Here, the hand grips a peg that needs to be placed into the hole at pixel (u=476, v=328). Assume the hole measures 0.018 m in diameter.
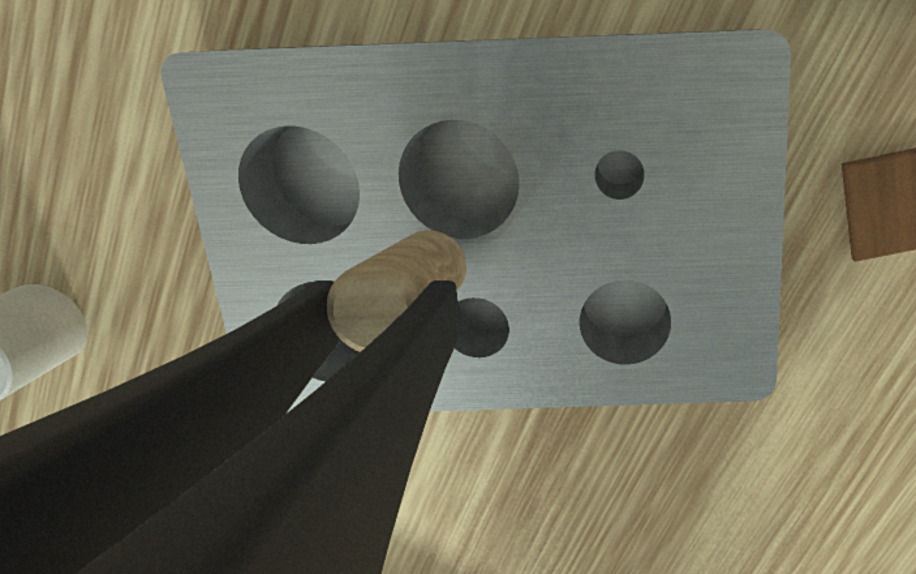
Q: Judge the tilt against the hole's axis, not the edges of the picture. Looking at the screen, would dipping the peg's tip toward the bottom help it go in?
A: No
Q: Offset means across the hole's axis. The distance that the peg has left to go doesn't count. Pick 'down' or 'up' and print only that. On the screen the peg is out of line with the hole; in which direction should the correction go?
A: down
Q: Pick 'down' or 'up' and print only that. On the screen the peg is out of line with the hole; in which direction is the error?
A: up
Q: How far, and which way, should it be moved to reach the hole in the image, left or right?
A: 7.0 mm right
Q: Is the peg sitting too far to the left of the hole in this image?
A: Yes
